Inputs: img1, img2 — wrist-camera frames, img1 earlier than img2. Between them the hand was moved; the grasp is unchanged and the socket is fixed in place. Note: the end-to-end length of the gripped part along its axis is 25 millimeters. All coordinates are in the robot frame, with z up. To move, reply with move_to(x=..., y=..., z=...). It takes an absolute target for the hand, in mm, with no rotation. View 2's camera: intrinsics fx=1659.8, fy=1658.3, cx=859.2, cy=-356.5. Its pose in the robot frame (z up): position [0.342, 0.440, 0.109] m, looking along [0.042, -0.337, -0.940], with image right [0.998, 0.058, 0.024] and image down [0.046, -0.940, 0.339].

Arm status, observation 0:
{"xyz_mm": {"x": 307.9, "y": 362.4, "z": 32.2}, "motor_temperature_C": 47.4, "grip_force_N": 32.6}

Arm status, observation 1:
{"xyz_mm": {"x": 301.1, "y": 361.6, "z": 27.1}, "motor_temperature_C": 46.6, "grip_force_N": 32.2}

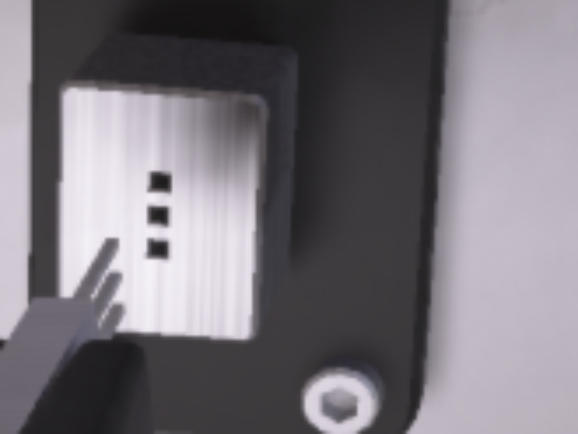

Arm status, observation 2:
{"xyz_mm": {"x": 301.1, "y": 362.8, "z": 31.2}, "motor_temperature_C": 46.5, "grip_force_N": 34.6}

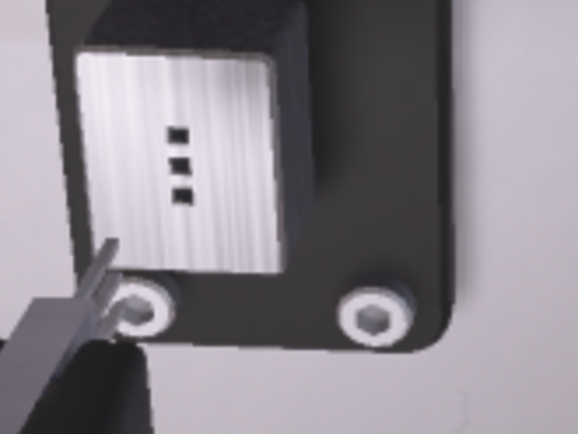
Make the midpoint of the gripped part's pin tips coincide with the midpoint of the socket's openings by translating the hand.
move_to(x=301.1, y=362.6, z=19.9)
